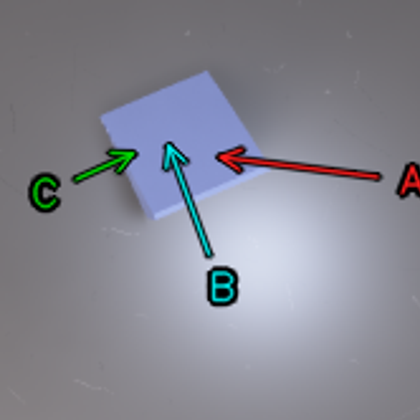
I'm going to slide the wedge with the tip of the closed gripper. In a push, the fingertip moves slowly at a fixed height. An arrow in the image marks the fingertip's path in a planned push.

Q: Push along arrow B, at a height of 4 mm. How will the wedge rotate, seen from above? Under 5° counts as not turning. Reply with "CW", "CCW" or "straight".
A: CW
